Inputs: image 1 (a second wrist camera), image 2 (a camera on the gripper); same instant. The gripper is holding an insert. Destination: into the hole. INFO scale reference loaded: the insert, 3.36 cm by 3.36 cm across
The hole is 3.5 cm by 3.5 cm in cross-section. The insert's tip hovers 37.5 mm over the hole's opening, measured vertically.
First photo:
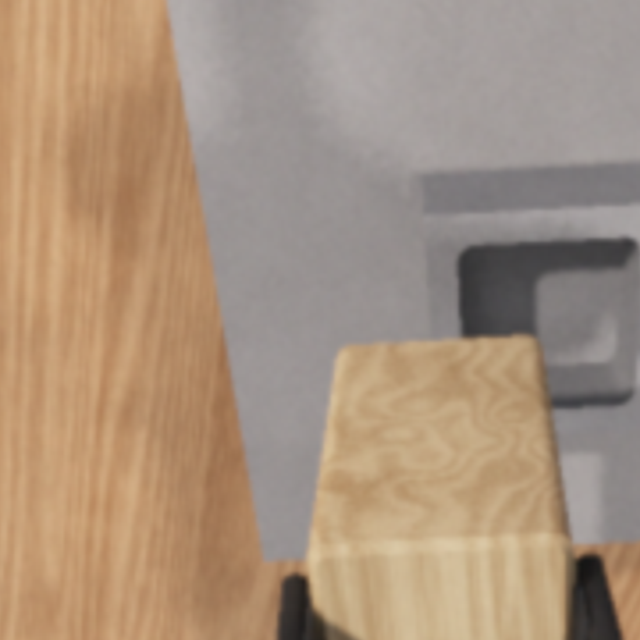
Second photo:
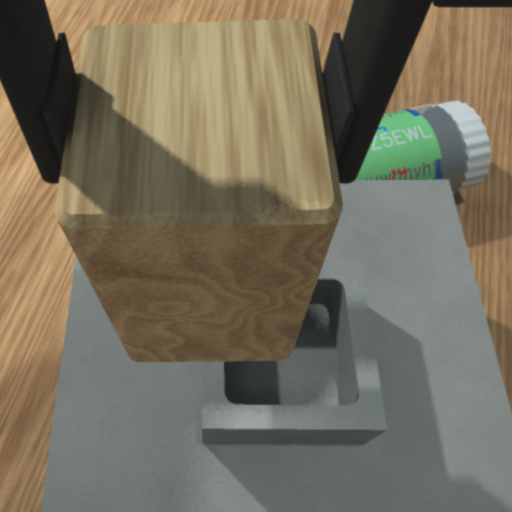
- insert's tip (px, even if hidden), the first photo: [444, 429]
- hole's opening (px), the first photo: [549, 329]
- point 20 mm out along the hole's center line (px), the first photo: [560, 375]
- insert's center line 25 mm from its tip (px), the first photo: [445, 508]
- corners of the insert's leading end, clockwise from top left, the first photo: [343, 349], [535, 339], [537, 502], [362, 511]
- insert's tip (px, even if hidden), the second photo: [208, 285]
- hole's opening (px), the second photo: [287, 338]
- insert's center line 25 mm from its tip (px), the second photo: [205, 231]
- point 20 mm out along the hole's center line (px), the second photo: [297, 312]
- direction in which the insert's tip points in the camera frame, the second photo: [0.04, 0.53, 0.85]
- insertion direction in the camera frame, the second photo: [0.02, 0.53, 0.85]
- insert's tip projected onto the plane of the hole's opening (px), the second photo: [209, 338]
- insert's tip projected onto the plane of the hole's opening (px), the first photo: [439, 336]
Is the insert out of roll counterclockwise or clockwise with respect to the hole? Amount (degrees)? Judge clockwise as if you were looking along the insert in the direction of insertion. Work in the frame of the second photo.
0.5 degrees counterclockwise
